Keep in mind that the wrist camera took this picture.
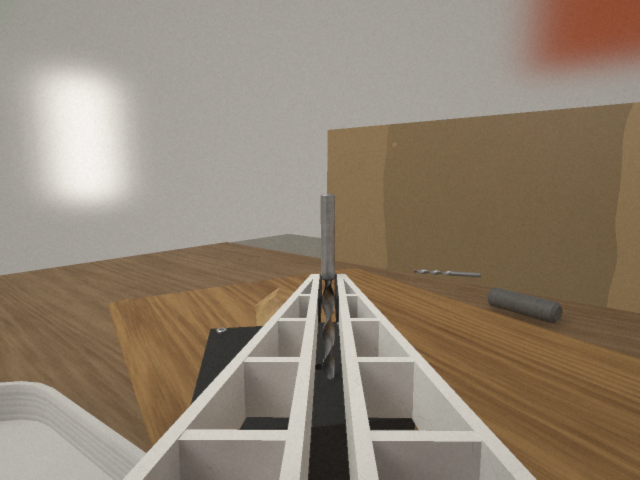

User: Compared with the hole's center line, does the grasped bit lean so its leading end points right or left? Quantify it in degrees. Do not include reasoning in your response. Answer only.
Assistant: right, 1°
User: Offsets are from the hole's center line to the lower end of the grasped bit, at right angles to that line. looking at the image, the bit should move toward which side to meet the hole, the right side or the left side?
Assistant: the left side
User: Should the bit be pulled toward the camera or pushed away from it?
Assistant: pushed
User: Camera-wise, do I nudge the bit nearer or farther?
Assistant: farther
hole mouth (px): [319, 366]
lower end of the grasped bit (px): [328, 376]
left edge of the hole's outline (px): [312, 366]
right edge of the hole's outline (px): [326, 366]
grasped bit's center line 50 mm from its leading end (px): [327, 233]
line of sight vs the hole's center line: 64°
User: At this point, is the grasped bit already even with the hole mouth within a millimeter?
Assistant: yes
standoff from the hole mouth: 0.2 mm
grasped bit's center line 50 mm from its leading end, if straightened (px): [329, 234]
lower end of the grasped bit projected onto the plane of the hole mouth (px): [328, 377]
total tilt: 1°
